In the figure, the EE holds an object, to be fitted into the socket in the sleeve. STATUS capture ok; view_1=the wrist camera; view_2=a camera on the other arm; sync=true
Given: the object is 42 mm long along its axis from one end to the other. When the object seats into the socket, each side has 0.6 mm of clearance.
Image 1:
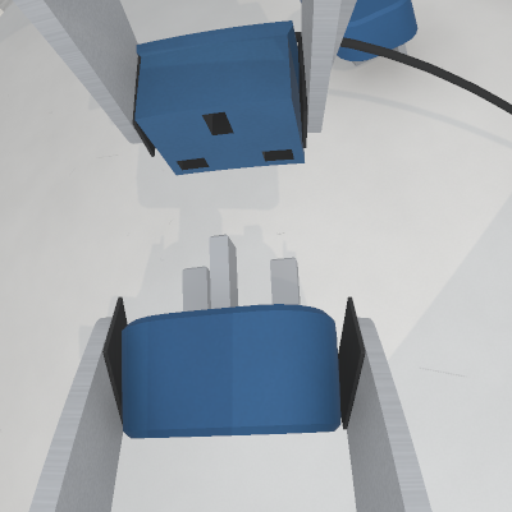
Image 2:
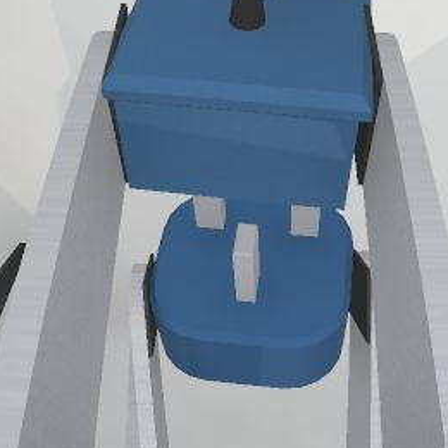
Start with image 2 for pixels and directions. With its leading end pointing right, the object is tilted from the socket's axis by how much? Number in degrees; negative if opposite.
-2

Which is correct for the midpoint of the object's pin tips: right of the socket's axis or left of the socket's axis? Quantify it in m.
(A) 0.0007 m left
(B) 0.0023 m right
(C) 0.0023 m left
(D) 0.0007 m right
D

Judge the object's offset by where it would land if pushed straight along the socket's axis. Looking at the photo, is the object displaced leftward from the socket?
No

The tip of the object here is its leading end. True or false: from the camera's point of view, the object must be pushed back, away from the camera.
False

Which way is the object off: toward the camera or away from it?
Away from the camera, 5.4 mm.
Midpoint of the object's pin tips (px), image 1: (230, 252)
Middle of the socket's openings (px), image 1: (226, 140)
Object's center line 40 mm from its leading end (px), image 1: (237, 426)
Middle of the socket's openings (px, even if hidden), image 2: (247, 134)
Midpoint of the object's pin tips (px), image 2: (250, 208)
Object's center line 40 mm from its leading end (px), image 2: (255, 309)
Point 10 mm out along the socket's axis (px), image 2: (246, 173)
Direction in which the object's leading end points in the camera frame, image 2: [-0.04, -0.69, -0.72]
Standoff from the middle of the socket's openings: 0.0270 m
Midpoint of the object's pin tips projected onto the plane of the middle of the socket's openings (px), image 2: (251, 112)
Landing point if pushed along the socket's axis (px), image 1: (231, 151)

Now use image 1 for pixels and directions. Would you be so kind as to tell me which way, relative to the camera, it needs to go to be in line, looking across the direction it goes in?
Toward the camera

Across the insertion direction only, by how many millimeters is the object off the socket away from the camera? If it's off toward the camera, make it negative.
+5.3 mm
